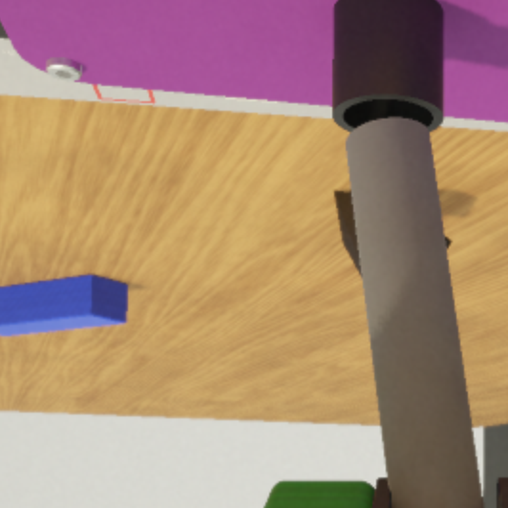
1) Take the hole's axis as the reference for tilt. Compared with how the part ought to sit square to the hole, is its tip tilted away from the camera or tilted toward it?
Away from the camera

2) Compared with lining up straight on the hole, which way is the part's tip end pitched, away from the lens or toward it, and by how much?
Away from the lens, 8°

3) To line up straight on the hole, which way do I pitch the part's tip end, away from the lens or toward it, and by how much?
Toward the lens, 8°

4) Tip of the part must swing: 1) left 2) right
2
